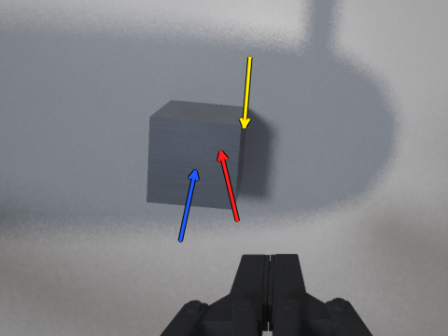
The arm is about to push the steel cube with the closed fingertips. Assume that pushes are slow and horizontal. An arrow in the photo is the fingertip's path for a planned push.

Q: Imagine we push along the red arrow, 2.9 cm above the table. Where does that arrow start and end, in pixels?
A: From (237, 220) to (221, 152)

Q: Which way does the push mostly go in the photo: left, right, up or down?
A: up

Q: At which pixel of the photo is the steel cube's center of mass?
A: (200, 151)

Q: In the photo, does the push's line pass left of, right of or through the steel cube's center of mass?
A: Right of it

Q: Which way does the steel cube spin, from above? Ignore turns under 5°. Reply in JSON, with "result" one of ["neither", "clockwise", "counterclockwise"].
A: {"result": "counterclockwise"}
